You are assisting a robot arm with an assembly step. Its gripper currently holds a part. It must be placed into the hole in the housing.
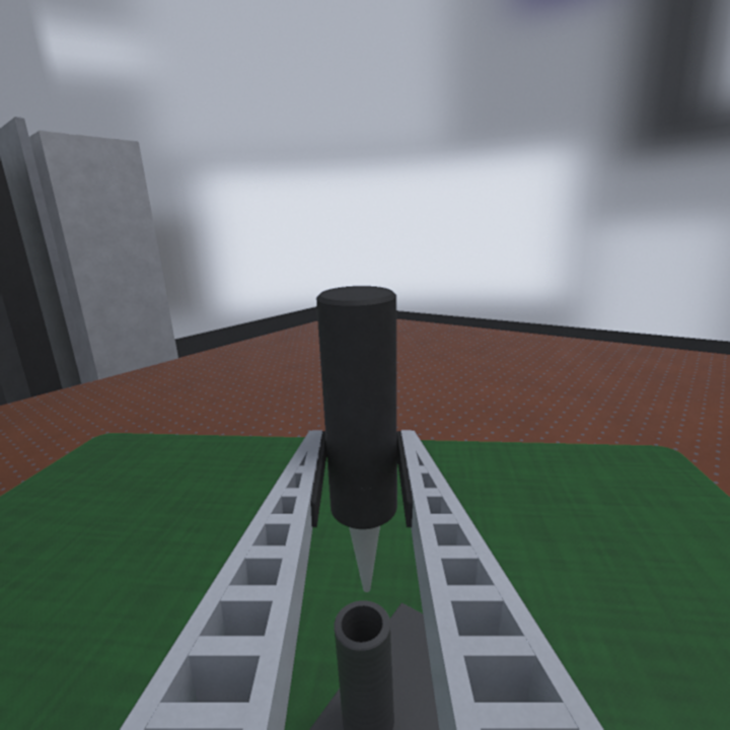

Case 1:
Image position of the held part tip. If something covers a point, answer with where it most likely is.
(366, 589)
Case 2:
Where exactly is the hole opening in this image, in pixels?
(362, 623)
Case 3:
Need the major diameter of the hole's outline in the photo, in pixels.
42 px
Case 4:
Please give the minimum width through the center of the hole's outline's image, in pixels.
37 px
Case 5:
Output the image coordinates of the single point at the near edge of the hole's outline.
(363, 642)
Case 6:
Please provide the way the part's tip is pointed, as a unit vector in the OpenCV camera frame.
[0.03, 0.94, 0.34]
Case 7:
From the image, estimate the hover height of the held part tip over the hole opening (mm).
19.4 mm
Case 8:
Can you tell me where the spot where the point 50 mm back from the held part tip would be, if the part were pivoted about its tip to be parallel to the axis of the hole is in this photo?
(358, 460)
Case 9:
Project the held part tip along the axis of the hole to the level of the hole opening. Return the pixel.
(369, 632)
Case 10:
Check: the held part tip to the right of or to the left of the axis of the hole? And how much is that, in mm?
right, 2.5 mm
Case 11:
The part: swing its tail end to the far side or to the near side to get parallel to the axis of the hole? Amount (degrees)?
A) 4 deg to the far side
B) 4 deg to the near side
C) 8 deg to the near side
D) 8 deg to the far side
A
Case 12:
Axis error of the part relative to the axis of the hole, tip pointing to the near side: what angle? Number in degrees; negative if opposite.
-4
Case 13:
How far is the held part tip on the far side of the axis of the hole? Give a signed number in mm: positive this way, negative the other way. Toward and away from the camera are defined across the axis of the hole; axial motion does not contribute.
-4.1
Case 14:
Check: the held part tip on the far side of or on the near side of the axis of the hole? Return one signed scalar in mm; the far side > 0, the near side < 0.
-4.1
